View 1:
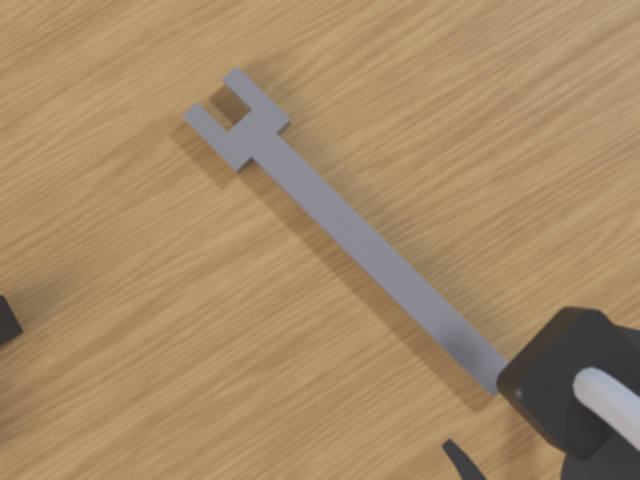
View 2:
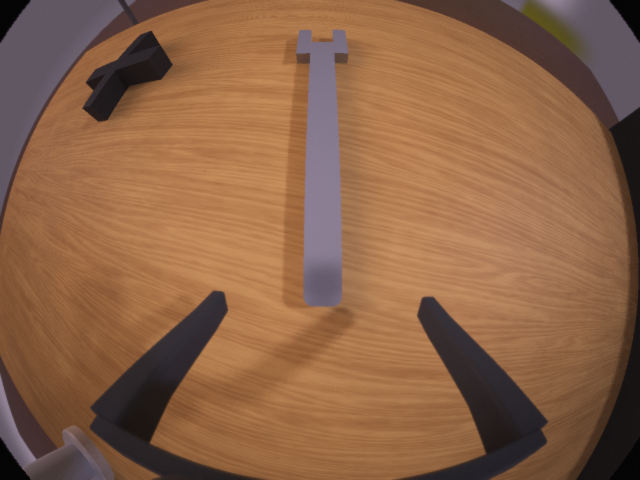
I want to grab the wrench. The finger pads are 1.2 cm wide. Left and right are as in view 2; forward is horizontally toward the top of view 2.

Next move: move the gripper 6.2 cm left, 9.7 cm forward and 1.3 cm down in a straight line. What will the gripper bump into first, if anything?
Nothing
